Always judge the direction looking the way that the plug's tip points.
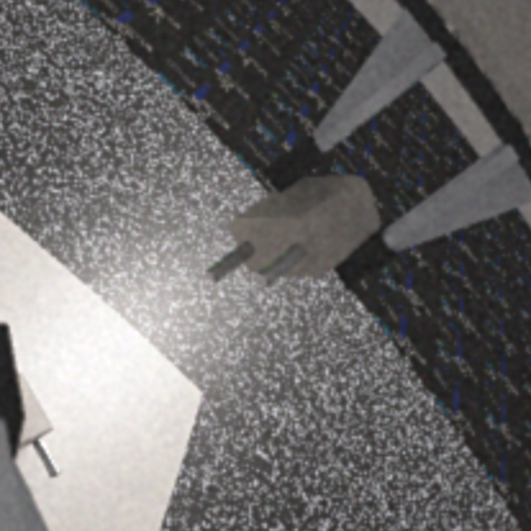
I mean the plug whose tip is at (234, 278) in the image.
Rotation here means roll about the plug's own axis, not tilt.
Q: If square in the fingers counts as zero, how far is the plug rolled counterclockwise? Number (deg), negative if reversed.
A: 24
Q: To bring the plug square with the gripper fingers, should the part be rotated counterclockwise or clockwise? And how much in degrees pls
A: Clockwise, 24 degrees
